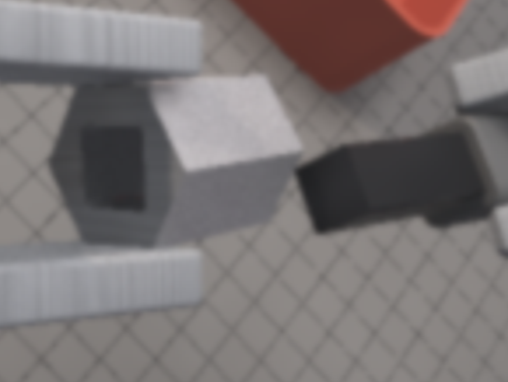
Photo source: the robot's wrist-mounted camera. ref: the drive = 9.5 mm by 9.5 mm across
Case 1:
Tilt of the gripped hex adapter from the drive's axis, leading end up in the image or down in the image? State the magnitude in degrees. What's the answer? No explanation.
up, 2°

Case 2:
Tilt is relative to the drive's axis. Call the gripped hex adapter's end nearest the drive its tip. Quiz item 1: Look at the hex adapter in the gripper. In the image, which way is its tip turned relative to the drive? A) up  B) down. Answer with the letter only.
A

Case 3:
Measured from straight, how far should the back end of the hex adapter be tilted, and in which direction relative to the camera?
7°, away from the camera

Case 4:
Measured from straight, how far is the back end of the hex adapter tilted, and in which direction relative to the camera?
7°, toward the camera

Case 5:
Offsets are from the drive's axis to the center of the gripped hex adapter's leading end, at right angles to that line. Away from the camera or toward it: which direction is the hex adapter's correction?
Toward the camera.

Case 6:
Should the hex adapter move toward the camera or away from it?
toward

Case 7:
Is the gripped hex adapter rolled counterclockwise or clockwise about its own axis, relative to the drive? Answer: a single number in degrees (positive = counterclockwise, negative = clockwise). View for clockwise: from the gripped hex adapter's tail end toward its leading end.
-24

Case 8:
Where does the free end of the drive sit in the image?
(330,190)

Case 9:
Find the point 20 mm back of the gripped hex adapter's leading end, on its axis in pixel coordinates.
(135,164)

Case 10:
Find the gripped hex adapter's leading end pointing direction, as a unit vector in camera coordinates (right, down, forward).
[0.69, -0.11, 0.72]

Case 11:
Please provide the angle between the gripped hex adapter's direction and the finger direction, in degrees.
10°

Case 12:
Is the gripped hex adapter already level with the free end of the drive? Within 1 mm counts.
no

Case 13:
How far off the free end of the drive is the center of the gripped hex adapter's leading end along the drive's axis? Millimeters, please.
5.2 mm

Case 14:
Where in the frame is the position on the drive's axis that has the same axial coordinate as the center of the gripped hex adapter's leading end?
(304,194)

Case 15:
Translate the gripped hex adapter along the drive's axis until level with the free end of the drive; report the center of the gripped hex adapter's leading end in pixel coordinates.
(260,145)

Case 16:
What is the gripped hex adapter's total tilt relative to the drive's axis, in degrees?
7°

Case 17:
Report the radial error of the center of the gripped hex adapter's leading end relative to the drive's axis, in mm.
12.9 mm
